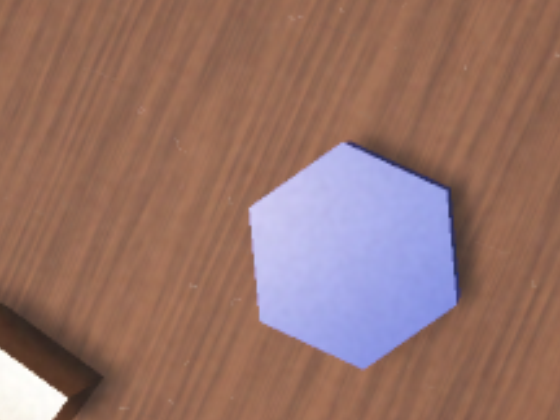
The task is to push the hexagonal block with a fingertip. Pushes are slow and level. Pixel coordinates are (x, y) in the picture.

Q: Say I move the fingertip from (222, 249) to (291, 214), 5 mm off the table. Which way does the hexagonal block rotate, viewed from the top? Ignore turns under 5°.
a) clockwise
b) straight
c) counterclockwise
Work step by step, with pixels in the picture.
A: In the picture, it goes mostly right.
The center of mass is at (357, 253).
The push's line passes above the center of mass.
Pushing right, above the center of mass, turns it clockwise.
Answer: a
